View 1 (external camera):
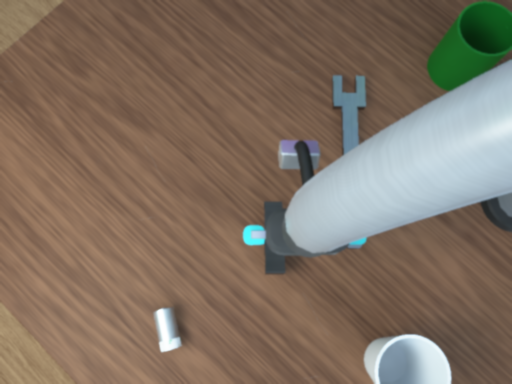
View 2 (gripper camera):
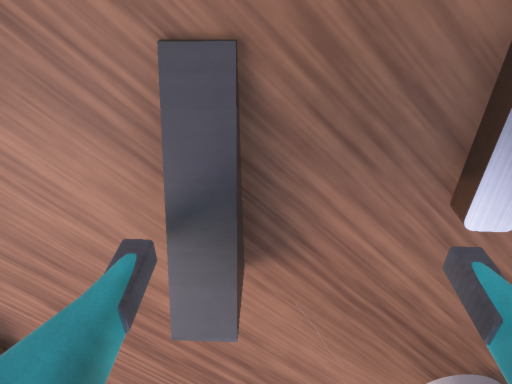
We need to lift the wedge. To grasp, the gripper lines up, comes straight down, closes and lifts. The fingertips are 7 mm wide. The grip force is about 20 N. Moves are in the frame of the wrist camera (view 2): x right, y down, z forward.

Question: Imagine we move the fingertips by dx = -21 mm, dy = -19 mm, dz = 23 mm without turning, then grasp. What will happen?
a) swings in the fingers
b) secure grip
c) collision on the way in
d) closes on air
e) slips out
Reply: b
